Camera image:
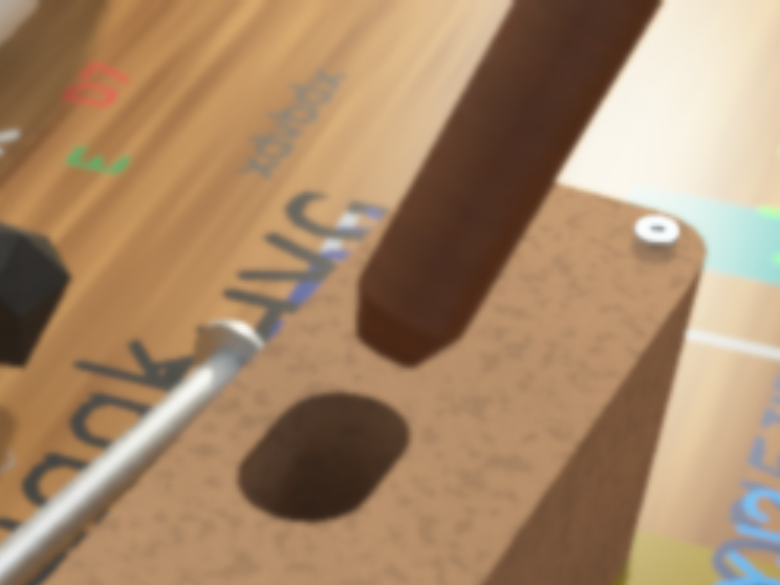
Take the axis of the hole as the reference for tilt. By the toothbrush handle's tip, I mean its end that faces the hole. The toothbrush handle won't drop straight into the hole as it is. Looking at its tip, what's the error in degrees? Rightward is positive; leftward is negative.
-24.3°
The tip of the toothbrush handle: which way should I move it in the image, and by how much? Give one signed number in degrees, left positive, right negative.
-24.3°
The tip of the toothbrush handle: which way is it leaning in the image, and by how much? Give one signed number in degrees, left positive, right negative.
24.3°
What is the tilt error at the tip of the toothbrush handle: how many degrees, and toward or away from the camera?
19.1° toward the camera
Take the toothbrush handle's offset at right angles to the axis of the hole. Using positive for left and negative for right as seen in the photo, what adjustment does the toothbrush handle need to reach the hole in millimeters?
+4.6 mm
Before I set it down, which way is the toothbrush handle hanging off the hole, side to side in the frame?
Right
